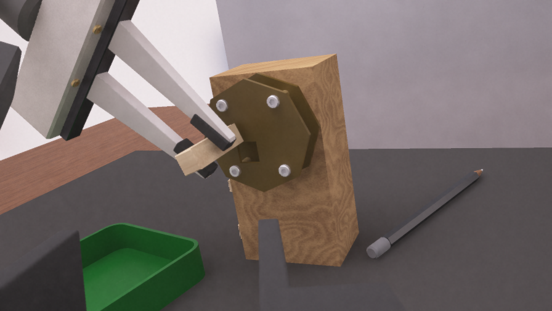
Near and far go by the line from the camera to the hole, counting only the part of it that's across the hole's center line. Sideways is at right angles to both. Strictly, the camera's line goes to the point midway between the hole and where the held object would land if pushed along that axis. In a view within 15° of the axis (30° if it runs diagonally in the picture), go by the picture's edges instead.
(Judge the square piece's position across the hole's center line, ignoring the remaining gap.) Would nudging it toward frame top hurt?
Yes
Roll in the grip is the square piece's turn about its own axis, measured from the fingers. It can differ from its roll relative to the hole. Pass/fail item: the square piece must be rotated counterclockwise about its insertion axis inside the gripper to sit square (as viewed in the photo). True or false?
True
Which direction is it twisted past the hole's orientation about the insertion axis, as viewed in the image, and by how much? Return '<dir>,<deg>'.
counterclockwise,20
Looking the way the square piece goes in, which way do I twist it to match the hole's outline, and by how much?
Clockwise, 20°
